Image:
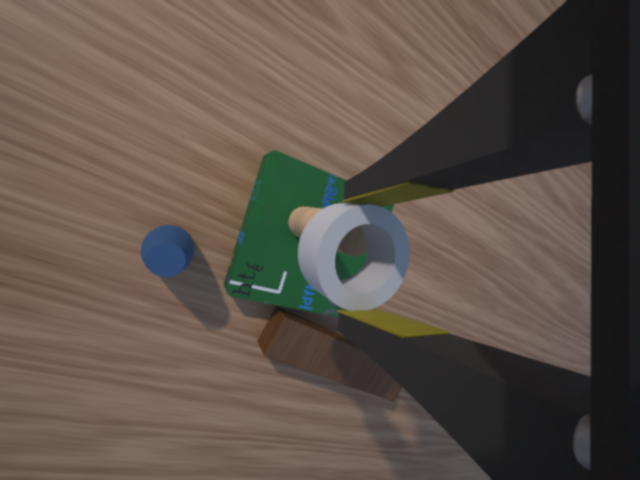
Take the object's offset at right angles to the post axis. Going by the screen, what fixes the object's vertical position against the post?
Bring it higher

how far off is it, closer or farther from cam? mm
closer, 7.1 mm

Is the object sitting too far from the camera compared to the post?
No
